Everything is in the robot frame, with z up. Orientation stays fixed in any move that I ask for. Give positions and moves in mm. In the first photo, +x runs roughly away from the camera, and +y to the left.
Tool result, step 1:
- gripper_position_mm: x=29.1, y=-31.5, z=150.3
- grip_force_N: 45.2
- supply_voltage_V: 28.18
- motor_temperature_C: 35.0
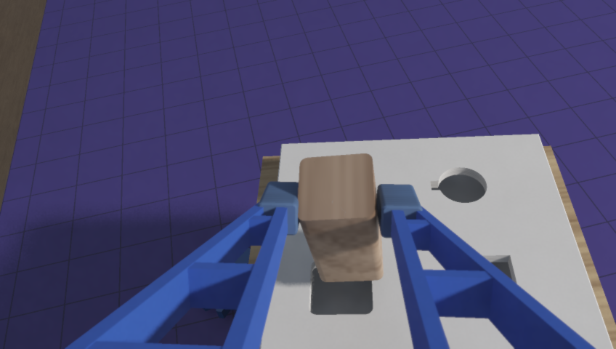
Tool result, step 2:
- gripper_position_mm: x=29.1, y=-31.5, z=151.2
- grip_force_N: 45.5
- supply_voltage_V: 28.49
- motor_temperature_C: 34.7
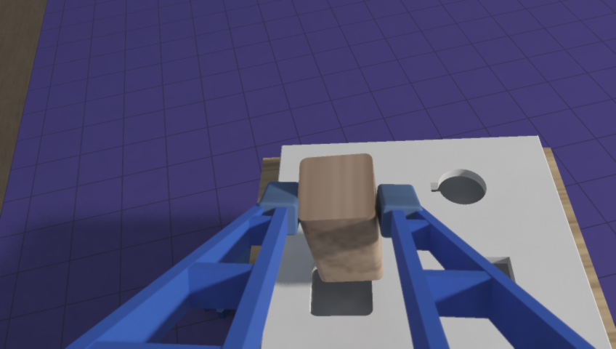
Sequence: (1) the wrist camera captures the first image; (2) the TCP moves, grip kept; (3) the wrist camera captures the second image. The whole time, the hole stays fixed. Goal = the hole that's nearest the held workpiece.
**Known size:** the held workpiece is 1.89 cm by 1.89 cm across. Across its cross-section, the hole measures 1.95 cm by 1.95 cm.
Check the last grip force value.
45.5 N
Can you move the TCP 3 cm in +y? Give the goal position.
x=29.1, y=-1.5, z=151.2
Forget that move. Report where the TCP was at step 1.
x=29.1, y=-31.5, z=150.3
